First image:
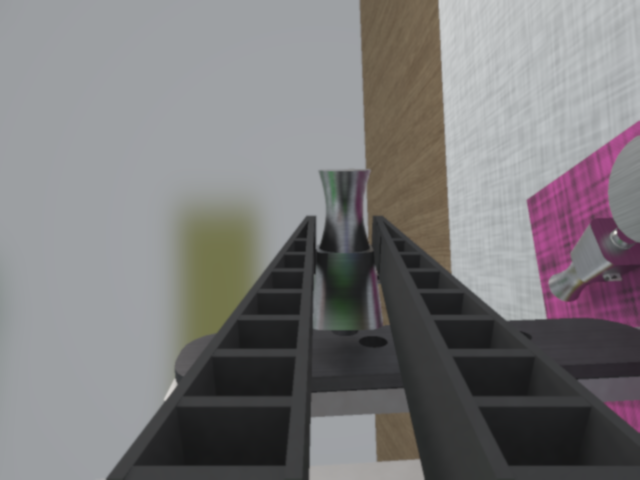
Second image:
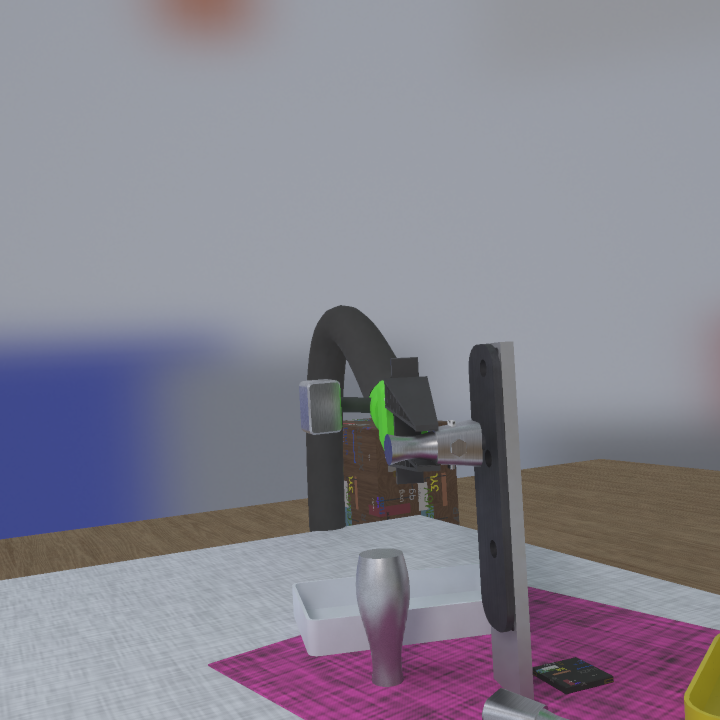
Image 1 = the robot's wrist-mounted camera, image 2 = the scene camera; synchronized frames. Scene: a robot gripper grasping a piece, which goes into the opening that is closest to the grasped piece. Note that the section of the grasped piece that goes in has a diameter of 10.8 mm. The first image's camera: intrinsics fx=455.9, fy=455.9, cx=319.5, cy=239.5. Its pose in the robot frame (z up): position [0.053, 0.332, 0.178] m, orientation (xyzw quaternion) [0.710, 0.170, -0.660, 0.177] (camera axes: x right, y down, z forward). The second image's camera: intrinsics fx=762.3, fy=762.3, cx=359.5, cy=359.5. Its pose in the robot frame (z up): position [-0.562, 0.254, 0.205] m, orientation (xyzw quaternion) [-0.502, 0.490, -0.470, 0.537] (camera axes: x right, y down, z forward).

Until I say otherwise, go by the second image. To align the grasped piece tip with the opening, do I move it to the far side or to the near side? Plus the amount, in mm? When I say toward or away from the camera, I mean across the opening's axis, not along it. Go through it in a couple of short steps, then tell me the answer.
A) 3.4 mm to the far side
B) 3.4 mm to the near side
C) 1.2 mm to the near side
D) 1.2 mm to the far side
The second image: tip at (482, 442), opening at (488, 458)
The first image: tip at (344, 330), opening at (373, 341)
Let g be the gap along the axis, d the offset away from the second image's camera, and s the offset downward in the second image
s ≈ -10.3 mm
In the second image it looks 2.4 mm out along the axis: 0.93 g + 0.37 d = 2.4
In the first image it looks 3.7 mm out along the axis: 0.92 g - 0.38 d + 0.12 s = 3.7
Solving: g = 3.9 mm, d = -3.4 mm
Answer: A
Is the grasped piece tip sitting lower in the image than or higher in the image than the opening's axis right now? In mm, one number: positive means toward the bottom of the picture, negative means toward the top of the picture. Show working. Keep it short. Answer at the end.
Tip at (482, 442), opening at (488, 458)
Gap along the axis ≈ 3.9 mm
Pushed straight in, it lands at (488, 441)
Its miss has a component of 16.6 px toward the top of the picture
Scale that way ≈ 1.61 px/mm
Offset = 16.6 / 1.61 = 10.3 mm
Answer: -10.3
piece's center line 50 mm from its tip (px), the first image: (344, 200)
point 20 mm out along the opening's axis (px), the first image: (373, 291)
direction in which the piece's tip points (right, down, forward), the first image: [0.01, 0.98, 0.19]
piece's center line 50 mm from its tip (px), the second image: (405, 448)
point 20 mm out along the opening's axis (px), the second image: (458, 461)
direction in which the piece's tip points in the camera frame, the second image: [0.97, -0.05, 0.22]
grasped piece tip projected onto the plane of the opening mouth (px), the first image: (344, 340)
